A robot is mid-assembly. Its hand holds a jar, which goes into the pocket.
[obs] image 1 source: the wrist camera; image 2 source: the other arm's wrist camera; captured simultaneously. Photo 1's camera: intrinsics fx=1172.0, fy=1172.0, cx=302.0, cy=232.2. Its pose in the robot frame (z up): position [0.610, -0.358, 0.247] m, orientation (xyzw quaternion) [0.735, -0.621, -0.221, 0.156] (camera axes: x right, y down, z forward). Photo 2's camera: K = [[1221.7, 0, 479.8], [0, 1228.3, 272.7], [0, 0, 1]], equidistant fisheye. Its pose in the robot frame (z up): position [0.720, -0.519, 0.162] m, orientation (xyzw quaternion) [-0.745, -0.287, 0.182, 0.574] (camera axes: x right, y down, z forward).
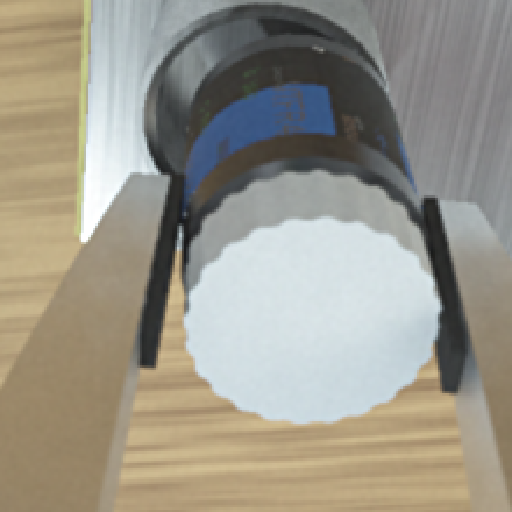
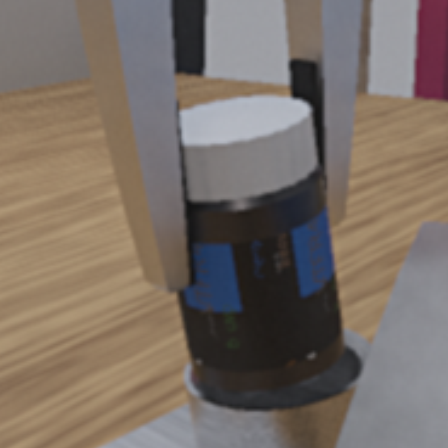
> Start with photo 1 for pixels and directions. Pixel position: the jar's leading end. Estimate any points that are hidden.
[290, 126]

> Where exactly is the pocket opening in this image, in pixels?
[264, 125]

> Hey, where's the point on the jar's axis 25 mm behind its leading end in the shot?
[298, 199]

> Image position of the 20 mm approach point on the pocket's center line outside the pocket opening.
[264, 180]

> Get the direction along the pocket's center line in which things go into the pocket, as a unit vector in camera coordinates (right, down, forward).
[-0.03, -0.53, 0.85]

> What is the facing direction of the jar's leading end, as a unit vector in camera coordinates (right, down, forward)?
[-0.06, -0.54, 0.84]

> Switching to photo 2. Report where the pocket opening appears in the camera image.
[279, 363]

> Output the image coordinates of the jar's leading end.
[269, 360]

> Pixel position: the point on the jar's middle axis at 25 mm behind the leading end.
[252, 260]

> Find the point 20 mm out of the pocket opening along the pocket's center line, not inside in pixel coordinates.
[269, 285]

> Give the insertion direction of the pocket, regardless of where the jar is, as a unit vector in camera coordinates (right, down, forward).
[0.04, 0.92, 0.39]

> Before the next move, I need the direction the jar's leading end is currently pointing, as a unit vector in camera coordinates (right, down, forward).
[0.07, 0.91, 0.41]

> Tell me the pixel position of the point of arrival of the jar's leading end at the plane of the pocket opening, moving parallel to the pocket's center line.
[270, 373]

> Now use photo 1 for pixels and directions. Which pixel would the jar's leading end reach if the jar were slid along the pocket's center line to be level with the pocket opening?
[290, 117]

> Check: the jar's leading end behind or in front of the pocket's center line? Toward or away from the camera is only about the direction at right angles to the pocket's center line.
in front

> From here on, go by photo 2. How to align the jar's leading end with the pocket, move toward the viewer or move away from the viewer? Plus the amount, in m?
0.0044 m away

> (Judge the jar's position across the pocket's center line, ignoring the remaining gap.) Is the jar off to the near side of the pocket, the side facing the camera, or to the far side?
near

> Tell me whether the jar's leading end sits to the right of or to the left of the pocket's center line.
left

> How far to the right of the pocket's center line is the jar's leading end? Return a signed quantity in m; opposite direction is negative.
-0.0023
